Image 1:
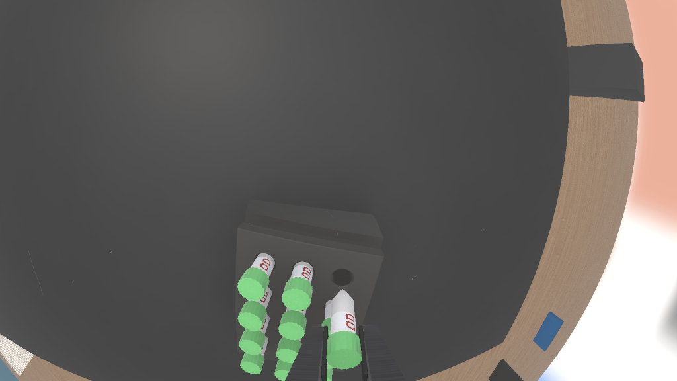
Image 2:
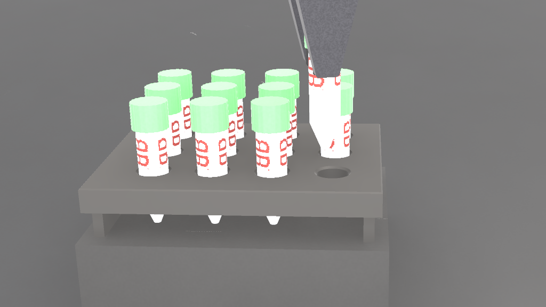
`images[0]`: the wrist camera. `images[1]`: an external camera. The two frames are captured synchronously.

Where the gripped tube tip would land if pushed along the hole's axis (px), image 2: (325, 172)
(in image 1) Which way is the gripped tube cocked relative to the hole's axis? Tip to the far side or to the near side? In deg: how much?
0 degrees
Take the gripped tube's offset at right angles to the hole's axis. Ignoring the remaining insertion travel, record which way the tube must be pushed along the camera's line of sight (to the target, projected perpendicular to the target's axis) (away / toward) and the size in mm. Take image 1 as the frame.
Toward, 2 mm
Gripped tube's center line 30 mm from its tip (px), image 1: (343, 344)
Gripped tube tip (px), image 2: (325, 148)
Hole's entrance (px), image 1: (341, 278)
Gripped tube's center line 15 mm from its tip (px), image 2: (324, 96)
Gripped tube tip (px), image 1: (342, 291)
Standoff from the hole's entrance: 7 mm
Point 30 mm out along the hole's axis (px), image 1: (343, 325)
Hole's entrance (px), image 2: (332, 172)
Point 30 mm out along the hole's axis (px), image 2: (332, 67)
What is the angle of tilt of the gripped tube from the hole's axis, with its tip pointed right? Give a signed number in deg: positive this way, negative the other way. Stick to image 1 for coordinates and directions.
0
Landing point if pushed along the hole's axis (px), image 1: (342, 282)
